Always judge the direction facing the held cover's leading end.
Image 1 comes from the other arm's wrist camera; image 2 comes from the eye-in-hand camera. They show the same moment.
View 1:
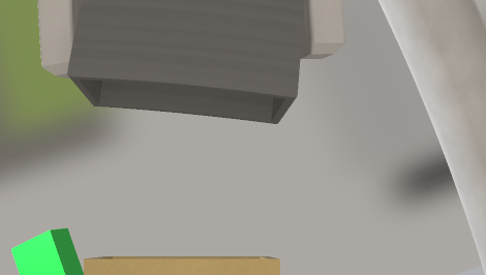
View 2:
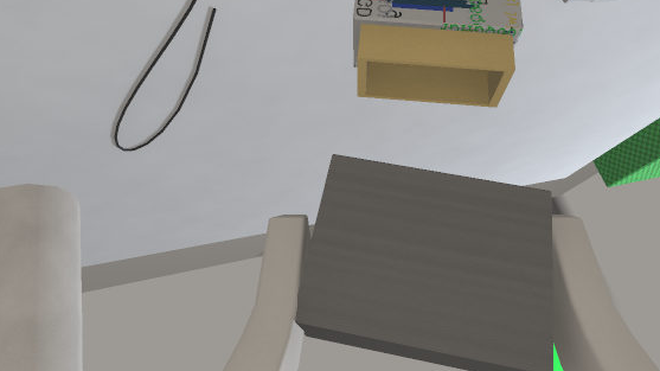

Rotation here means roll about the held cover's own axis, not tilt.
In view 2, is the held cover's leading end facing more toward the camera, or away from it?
away
